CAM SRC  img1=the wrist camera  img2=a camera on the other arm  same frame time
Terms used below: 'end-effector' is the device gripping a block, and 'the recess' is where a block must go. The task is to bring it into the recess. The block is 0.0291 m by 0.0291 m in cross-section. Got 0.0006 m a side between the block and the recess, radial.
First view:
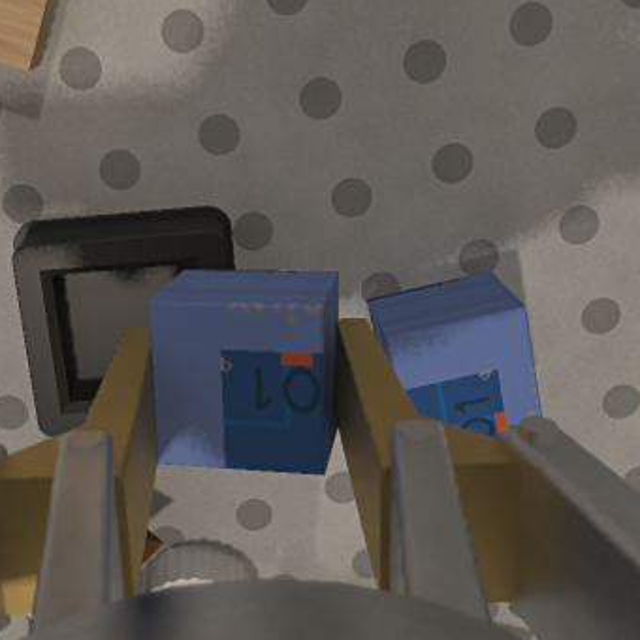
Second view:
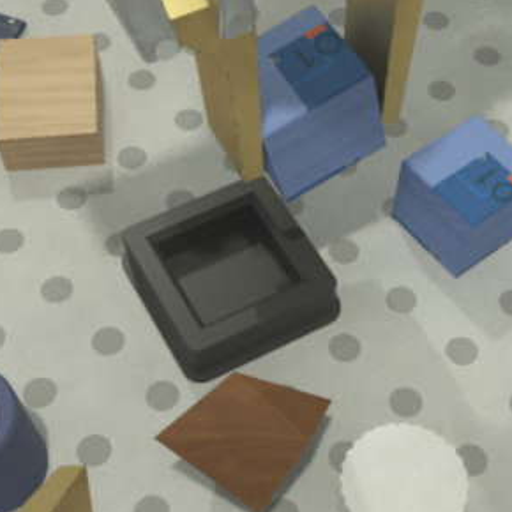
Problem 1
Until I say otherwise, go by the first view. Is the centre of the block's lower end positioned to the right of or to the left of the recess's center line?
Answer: Right
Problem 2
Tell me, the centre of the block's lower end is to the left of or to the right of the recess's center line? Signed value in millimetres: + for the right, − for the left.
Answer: 28
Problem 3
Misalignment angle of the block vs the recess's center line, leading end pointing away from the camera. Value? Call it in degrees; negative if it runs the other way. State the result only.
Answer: 4
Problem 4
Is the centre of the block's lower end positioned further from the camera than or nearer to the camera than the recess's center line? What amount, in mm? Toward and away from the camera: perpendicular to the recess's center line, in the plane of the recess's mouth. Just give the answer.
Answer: 10 mm nearer
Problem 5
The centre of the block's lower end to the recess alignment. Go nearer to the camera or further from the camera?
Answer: Further
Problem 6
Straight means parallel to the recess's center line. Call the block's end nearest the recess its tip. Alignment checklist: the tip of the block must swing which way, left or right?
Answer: left
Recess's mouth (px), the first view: (127, 338)
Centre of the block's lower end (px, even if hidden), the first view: (263, 344)
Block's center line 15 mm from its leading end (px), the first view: (247, 369)
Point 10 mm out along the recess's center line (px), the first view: (124, 356)
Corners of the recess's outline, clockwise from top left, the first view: (49, 278), (190, 266), (202, 395), (68, 406)
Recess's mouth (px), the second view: (228, 257)
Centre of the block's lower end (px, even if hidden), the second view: (310, 139)
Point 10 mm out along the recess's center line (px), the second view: (226, 235)
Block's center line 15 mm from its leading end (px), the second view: (297, 98)
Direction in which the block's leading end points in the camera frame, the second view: [0.22, 0.40, 0.89]
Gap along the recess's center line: 25 mm
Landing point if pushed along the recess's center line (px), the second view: (307, 202)
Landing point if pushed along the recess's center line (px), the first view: (255, 300)
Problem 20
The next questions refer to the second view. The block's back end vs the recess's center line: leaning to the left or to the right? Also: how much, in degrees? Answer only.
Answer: 15 degrees left
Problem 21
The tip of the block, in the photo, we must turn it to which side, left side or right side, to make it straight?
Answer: left
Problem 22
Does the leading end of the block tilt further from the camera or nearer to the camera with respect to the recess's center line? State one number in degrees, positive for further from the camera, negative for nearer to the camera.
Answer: 2
